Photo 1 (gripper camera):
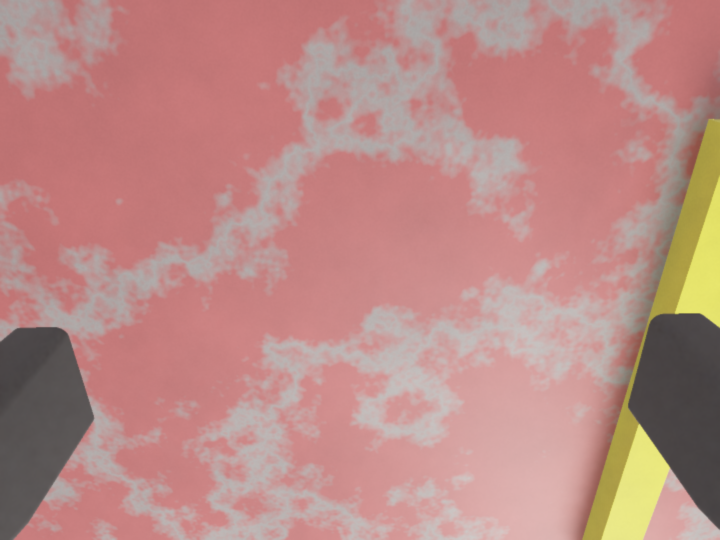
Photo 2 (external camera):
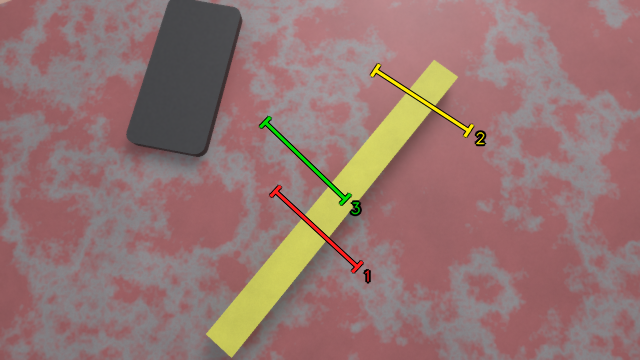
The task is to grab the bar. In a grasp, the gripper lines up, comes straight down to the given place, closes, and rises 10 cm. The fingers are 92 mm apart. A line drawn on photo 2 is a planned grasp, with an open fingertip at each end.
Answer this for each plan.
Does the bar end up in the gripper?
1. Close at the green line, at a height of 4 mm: No.
